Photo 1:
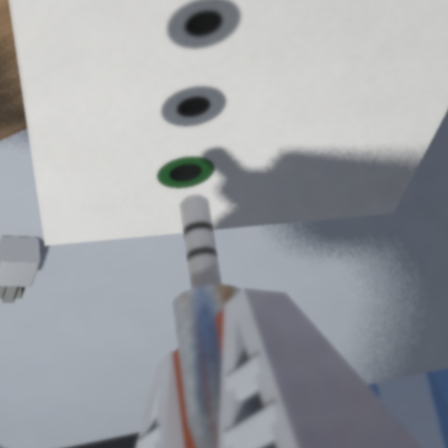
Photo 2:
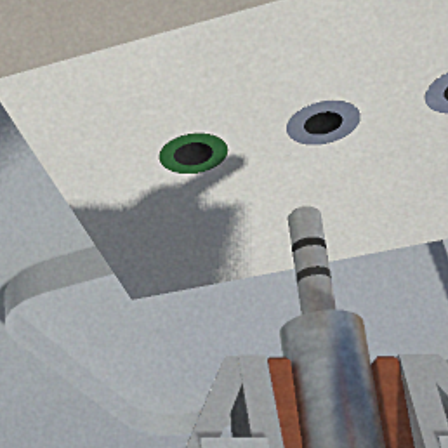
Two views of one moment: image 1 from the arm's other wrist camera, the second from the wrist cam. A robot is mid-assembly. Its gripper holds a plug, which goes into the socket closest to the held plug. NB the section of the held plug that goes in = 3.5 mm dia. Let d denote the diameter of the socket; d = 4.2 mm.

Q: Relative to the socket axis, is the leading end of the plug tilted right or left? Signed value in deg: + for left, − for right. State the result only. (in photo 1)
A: 0
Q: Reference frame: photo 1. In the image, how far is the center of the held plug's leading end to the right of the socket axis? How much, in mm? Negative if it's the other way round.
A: -1.7
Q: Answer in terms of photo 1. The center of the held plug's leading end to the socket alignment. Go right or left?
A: right
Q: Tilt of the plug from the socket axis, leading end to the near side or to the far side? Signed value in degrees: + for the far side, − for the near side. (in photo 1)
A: 0
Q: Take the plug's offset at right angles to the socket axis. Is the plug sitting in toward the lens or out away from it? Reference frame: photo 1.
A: out
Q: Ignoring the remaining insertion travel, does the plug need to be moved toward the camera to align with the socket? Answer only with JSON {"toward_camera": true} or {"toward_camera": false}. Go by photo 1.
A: {"toward_camera": true}
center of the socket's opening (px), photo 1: [193, 106]
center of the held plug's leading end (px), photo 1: [193, 199]
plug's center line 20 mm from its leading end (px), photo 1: [215, 347]
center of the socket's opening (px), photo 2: [323, 123]
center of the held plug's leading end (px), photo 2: [303, 211]
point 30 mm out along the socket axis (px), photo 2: [364, 367]
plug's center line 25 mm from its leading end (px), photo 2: [336, 429]
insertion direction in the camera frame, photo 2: [-0.02, -0.91, 0.42]
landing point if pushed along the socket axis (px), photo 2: [290, 124]
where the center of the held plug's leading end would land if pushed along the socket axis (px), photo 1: [182, 124]
